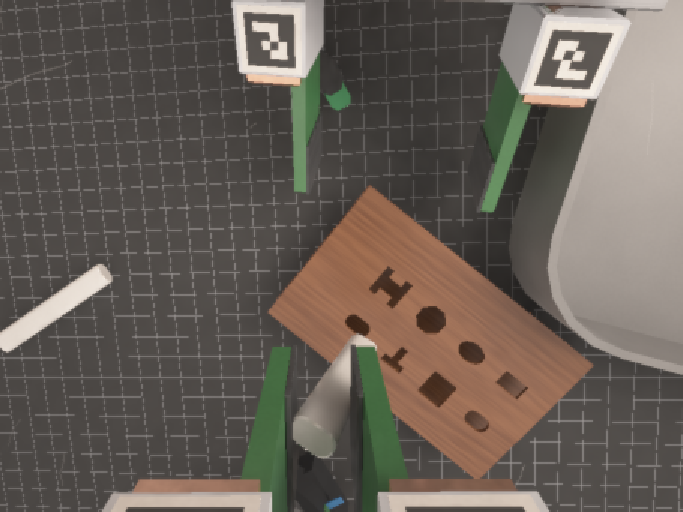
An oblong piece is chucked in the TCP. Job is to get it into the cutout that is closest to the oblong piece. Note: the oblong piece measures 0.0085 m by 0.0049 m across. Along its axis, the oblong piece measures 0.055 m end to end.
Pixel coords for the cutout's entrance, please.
(357, 325)
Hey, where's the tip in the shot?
(363, 345)
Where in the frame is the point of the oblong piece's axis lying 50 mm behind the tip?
(319, 424)
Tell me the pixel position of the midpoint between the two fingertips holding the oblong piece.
(324, 398)
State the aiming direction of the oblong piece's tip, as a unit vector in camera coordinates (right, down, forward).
[0.25, 0.01, 0.97]
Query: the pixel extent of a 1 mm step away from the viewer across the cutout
2.8
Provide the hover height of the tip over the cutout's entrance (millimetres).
19 mm
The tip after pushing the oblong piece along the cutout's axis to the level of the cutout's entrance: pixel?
(363, 321)
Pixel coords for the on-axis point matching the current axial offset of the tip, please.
(356, 349)
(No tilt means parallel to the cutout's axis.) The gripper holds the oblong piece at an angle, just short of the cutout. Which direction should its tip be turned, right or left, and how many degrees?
Left, 9 degrees
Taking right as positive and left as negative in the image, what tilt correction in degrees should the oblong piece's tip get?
-9°
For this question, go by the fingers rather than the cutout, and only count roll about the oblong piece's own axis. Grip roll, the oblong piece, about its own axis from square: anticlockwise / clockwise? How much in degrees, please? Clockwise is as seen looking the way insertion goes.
clockwise, 27°
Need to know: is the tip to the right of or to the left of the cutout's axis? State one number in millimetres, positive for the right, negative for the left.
+2
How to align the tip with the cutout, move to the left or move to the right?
left
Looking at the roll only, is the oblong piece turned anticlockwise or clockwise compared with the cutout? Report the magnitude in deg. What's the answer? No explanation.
anticlockwise, 13°
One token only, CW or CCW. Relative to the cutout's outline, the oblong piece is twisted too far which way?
CCW
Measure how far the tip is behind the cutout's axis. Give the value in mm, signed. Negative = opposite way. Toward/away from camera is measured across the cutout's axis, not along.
-1
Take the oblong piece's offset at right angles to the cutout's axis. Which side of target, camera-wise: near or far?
Near.
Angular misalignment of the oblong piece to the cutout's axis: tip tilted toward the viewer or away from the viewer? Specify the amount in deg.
away, 7°
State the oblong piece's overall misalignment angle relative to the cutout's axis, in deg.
12°
